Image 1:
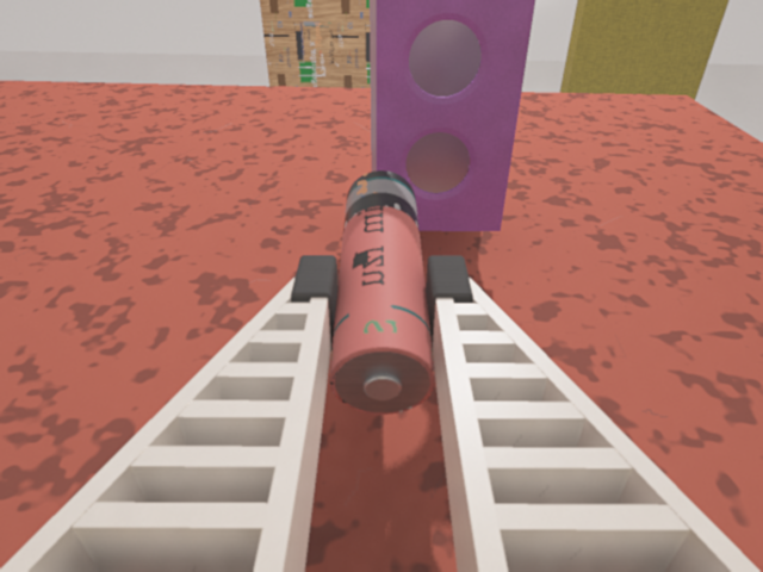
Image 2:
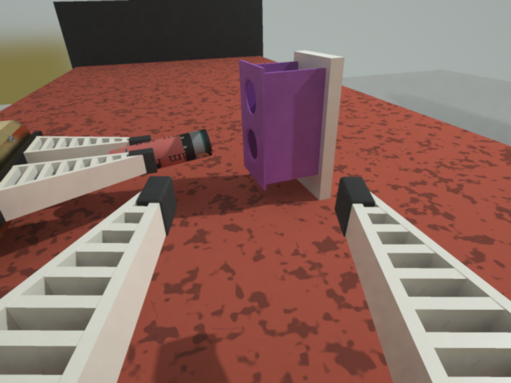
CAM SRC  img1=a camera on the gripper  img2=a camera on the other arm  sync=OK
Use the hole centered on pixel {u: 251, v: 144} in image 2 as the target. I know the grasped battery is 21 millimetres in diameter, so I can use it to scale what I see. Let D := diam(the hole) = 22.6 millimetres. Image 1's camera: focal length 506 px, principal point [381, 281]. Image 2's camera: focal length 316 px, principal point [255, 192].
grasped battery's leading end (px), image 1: [380, 201]
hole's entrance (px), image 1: [438, 165]
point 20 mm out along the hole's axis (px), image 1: [443, 188]
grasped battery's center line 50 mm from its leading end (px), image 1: [381, 314]
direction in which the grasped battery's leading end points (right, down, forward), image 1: [0.00, -0.64, 0.77]
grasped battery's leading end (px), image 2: [208, 142]
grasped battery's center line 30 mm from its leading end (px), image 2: [169, 151]
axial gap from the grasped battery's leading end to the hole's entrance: 27.8 mm
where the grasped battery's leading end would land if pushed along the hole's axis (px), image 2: [243, 137]
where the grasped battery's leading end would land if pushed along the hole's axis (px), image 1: [381, 166]

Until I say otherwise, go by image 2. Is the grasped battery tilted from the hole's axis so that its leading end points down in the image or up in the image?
up

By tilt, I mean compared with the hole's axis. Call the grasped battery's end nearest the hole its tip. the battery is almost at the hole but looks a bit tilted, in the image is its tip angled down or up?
its tip is angled up.

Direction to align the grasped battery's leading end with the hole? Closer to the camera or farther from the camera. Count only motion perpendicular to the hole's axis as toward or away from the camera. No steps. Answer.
closer

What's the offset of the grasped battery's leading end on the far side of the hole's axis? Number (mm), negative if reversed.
18.8

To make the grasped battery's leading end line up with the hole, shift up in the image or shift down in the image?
down

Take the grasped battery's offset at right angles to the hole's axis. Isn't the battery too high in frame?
Yes

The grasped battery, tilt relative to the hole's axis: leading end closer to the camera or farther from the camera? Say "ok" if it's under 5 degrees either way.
ok

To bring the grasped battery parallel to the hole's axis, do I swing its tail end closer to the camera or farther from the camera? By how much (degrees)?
closer, 1 degree
